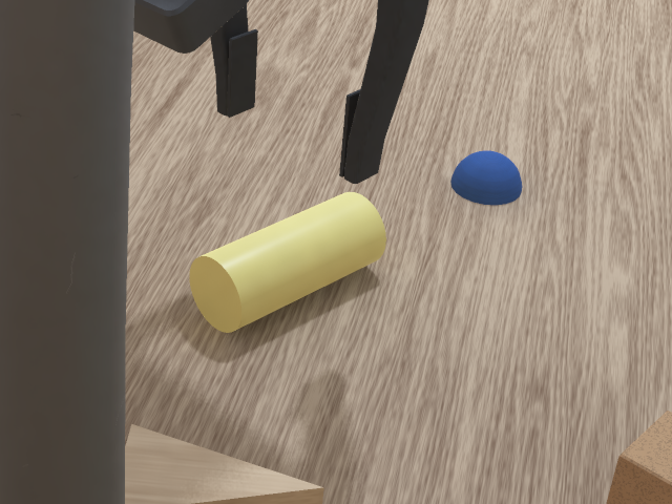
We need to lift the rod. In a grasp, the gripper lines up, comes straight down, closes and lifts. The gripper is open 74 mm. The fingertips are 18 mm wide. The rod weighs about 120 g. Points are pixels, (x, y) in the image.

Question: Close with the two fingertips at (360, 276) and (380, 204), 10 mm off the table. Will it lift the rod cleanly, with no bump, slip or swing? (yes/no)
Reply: no
